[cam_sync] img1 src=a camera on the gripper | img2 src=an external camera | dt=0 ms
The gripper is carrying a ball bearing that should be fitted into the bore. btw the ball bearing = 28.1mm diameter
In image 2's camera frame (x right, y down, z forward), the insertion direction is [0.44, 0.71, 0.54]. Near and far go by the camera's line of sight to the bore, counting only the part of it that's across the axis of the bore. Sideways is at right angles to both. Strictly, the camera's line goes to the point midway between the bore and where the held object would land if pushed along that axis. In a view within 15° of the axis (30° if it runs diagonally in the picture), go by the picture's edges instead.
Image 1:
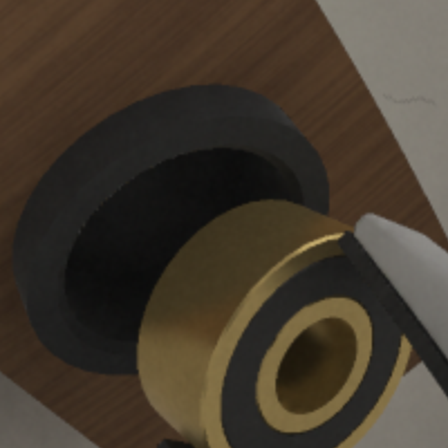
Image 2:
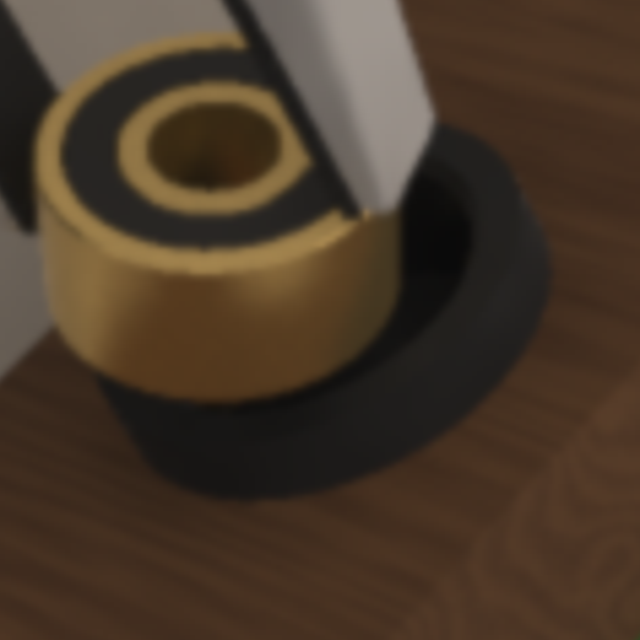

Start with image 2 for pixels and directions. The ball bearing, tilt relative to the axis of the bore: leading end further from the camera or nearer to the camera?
further
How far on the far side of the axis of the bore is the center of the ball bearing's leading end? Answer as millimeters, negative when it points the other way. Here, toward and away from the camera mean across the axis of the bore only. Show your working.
Image 2: leading end at (221, 275), bore at (302, 276)
Image 1: leading end at (245, 320), bore at (185, 258)
Let g be the gap along the axis, d the offset away from image 2's camera, and s the offset to the right in image 2
s ≈ -5.6 mm
In image 2 it looks 3.2 mm out along the axis: 0.81 g + 0.59 d + 0.01 s = 3.2
In image 1 it looks 2.5 mm across the axis (right is positive): -0.94 d + 0.33 s = 2.5
Solving: g = 7.4 mm, d = -4.6 mm
Answer: -4.6
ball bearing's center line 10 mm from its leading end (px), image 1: (296, 353)
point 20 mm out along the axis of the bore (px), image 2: (201, 98)
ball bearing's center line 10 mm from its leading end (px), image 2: (216, 183)
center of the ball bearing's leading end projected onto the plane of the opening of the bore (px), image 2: (259, 339)
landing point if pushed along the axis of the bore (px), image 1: (221, 278)
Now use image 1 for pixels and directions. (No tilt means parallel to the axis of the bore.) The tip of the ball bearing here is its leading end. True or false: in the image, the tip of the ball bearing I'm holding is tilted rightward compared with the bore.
False
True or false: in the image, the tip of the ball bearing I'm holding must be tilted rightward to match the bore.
True
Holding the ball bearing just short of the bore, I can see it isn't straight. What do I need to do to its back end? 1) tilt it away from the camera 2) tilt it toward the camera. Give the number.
1
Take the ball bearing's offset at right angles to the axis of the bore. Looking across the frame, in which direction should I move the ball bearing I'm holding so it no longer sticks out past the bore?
To the left.
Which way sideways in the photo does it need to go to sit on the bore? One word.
left
